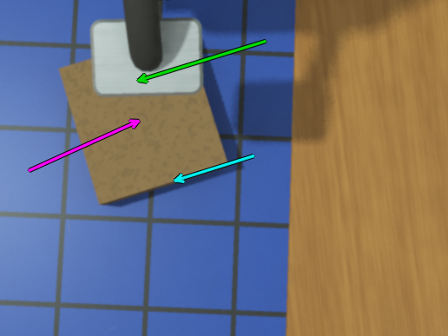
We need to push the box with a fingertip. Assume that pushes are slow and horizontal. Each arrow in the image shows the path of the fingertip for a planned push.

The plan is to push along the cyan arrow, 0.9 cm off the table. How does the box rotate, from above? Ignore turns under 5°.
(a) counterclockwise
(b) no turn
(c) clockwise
c
